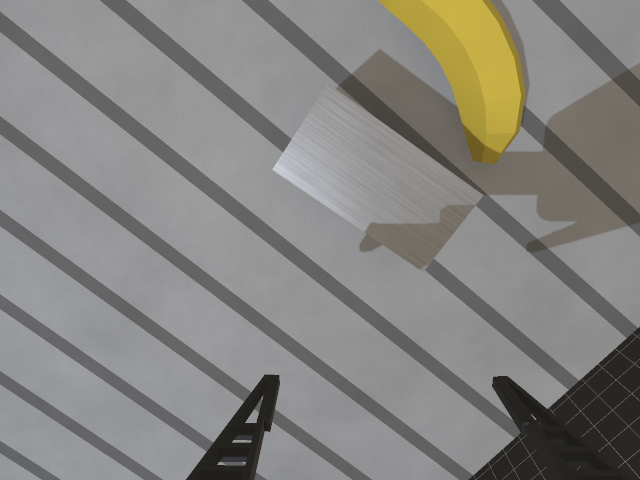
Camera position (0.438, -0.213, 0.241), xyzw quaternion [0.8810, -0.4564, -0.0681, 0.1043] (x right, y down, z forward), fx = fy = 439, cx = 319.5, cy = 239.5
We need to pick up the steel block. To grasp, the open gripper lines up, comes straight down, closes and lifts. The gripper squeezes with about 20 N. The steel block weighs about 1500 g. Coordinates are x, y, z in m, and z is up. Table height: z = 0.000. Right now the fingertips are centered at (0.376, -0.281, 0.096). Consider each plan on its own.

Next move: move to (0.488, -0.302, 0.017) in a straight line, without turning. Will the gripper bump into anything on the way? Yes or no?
Yes

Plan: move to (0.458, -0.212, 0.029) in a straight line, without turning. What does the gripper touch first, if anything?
The steel block

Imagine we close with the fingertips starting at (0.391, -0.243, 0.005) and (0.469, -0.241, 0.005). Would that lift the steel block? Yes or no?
Yes

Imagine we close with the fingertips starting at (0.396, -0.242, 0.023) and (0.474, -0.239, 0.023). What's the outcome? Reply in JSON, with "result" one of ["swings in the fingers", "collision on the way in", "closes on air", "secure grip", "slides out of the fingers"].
{"result": "secure grip"}

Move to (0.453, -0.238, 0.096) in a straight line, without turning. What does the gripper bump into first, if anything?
Nothing

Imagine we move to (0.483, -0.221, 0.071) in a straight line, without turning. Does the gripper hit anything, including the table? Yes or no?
No
